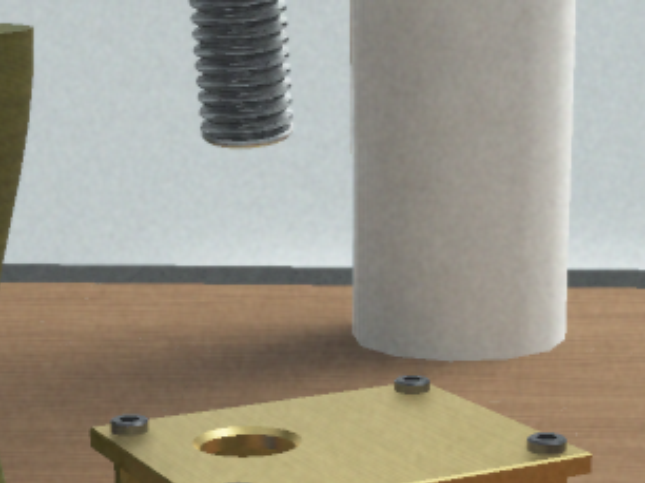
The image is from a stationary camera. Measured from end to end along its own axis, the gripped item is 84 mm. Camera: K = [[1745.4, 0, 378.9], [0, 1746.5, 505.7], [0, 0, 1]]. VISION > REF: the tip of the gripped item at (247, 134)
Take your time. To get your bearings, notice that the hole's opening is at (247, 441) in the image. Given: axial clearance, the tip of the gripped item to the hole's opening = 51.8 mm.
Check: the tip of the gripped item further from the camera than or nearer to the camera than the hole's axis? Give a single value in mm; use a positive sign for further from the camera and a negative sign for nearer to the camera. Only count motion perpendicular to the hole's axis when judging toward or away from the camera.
+4.7

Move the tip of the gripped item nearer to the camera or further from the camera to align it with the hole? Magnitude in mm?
4.7 mm nearer

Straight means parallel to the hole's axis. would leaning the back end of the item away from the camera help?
yes

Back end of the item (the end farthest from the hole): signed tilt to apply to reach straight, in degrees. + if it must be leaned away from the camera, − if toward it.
11°

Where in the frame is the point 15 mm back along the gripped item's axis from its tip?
(240, 44)

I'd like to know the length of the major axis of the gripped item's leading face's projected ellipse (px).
87

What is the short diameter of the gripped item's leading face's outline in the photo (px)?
27

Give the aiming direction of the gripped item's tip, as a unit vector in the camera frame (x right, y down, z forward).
[0.04, 0.86, 0.50]

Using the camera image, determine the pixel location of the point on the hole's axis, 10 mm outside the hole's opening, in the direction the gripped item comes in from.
(246, 385)

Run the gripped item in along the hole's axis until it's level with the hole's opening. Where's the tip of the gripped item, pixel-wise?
(255, 433)

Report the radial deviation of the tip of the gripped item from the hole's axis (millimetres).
4.9
